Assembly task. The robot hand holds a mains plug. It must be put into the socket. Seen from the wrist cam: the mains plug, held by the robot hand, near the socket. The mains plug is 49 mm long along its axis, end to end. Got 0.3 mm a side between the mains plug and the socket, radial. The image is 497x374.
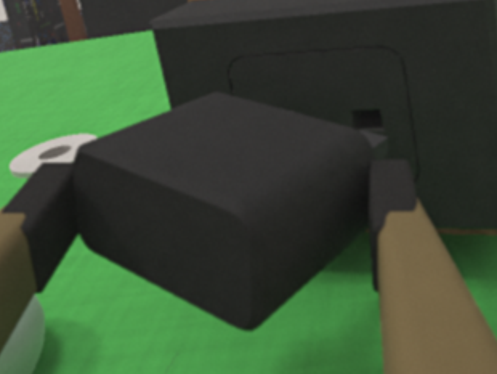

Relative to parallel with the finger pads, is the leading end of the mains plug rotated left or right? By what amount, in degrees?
right, 32°
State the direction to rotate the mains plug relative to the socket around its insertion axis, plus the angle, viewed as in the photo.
counterclockwise, 9°
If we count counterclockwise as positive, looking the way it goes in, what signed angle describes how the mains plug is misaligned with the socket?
-9°
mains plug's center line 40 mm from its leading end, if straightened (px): [259, 237]
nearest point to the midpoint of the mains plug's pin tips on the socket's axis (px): [311, 135]
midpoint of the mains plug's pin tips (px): [331, 129]
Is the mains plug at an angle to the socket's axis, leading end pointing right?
yes
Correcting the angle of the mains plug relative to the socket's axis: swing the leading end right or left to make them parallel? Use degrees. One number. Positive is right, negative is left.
-17
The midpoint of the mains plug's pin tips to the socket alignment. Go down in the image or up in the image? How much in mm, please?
down, 2.1 mm
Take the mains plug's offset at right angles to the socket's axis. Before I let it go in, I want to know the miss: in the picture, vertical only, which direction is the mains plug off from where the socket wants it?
Up
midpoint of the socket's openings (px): [321, 121]
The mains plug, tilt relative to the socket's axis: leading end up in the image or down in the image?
down
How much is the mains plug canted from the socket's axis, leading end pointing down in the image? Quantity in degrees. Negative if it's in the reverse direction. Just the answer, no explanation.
3
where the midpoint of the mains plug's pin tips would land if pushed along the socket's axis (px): [341, 115]
